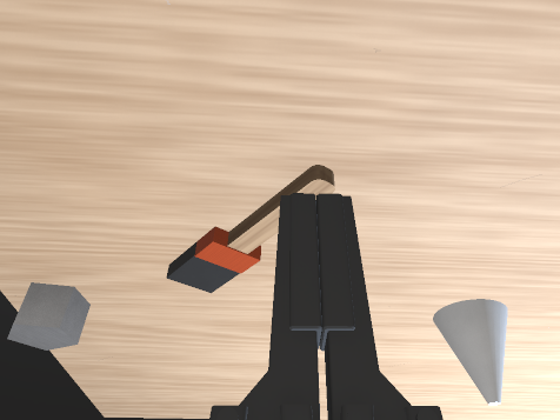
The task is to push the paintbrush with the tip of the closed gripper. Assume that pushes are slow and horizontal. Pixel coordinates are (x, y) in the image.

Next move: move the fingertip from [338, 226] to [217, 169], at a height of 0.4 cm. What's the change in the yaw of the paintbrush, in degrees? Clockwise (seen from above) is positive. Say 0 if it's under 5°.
-40
